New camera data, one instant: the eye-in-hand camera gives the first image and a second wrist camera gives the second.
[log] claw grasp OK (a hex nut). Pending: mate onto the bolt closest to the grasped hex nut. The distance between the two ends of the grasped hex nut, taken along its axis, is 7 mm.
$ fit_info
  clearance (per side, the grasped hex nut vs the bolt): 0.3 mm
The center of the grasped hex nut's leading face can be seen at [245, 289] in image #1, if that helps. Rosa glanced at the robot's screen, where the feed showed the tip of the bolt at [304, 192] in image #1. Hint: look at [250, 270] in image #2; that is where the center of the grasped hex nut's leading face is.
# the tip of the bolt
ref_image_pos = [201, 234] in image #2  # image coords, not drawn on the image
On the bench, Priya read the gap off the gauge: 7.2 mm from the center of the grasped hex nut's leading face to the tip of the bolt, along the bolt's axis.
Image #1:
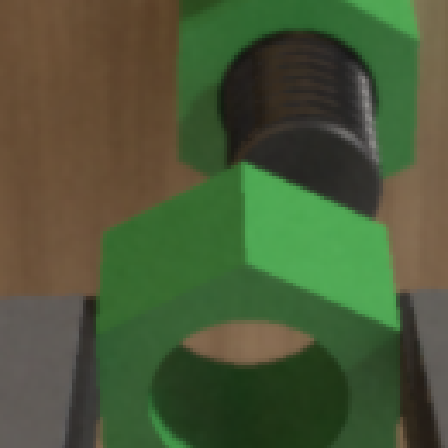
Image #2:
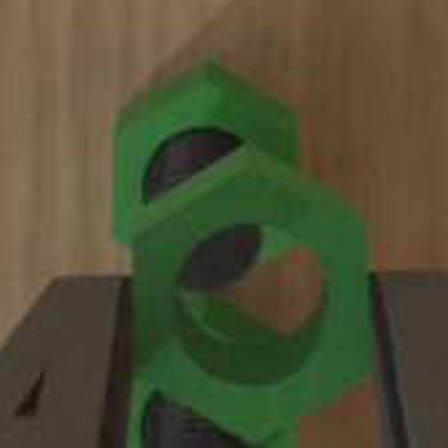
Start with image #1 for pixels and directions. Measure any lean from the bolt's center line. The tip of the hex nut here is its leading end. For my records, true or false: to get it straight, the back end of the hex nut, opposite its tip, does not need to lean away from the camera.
True

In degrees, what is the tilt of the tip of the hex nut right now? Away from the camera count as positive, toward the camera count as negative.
-7°

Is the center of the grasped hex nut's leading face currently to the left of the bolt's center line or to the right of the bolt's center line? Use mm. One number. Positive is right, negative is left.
-3
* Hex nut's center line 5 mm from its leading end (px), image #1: [248, 370]
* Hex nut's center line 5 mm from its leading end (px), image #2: [250, 295]
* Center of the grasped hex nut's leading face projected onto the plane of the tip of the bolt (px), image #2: [249, 226]
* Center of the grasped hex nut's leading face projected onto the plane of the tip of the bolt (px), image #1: [243, 202]

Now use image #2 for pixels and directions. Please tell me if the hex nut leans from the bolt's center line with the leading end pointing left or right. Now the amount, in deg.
0°
